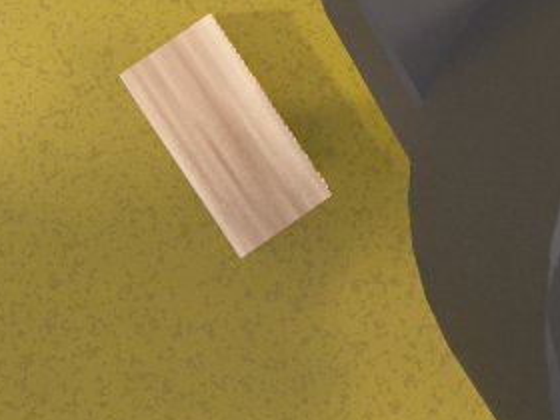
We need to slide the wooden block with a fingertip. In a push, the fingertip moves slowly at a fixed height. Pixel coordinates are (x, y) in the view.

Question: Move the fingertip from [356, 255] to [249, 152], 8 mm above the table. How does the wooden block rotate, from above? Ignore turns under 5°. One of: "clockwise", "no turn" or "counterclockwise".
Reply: no turn
